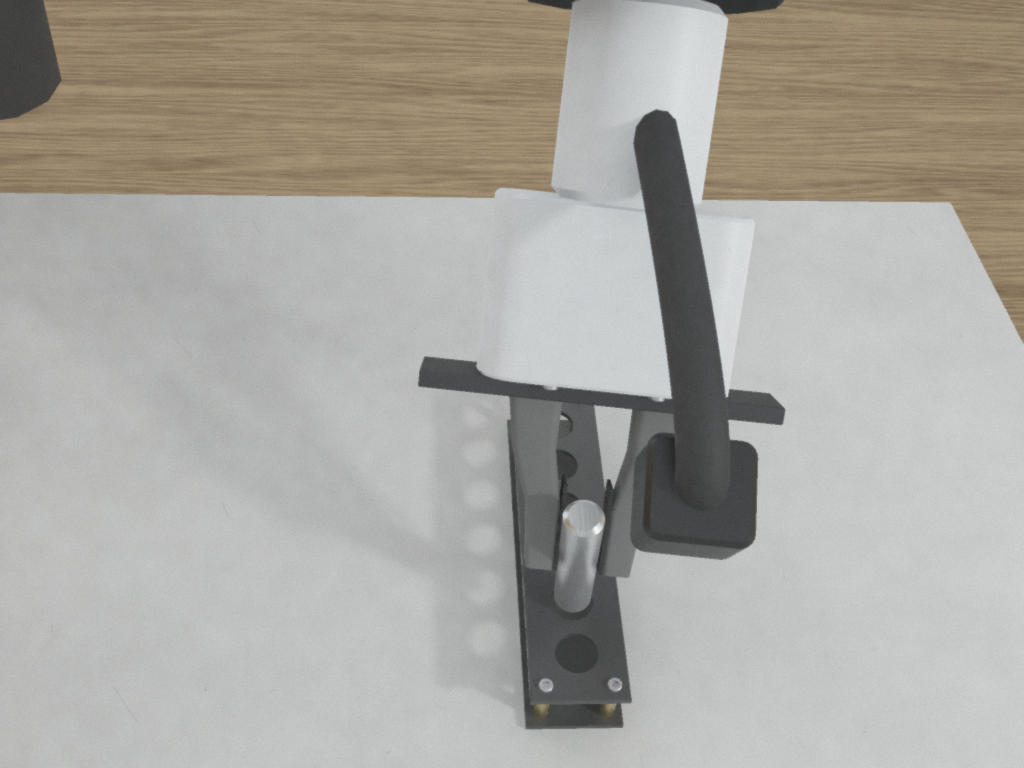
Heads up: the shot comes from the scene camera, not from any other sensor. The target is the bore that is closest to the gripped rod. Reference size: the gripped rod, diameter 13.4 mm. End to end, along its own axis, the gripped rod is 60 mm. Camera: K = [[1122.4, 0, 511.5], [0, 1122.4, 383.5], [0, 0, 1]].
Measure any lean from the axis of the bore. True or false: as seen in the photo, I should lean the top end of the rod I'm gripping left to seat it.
False
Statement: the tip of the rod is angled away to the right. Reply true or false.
true
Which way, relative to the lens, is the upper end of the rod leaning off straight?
Toward the lens
